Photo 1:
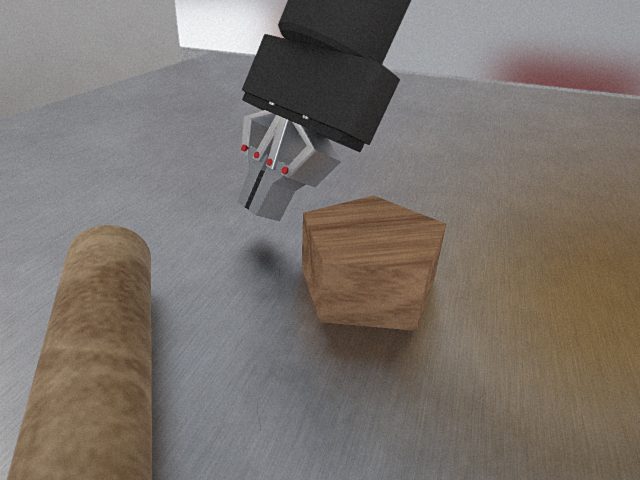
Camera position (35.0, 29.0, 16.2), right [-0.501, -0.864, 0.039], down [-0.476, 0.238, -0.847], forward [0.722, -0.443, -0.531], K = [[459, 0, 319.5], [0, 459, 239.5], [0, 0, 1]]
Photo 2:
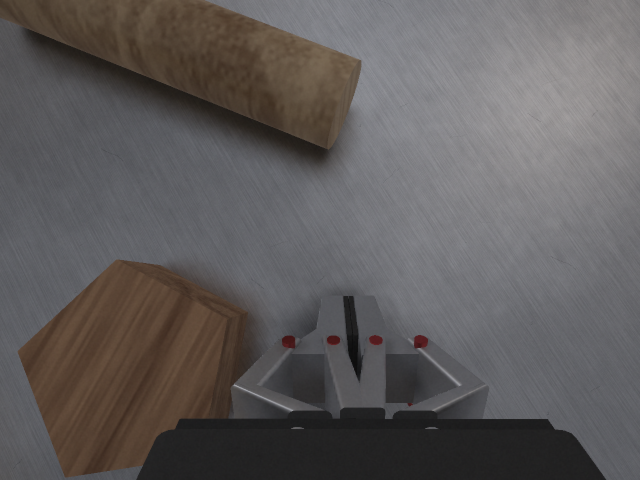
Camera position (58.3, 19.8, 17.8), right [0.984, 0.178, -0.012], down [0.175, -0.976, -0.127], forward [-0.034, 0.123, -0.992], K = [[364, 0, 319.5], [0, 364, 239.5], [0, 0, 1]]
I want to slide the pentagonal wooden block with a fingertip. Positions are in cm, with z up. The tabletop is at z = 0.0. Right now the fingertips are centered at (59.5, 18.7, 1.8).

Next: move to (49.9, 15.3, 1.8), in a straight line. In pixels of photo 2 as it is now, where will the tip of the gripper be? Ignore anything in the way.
(114, 356)

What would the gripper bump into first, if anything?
The pentagonal wooden block
